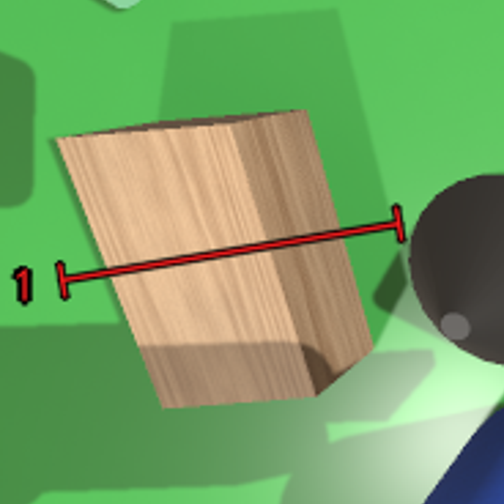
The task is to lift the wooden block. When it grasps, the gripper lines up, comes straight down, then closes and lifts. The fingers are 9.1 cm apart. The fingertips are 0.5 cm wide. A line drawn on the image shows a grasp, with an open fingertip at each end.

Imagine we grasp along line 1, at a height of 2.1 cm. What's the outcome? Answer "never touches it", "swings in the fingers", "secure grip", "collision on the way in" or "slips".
secure grip
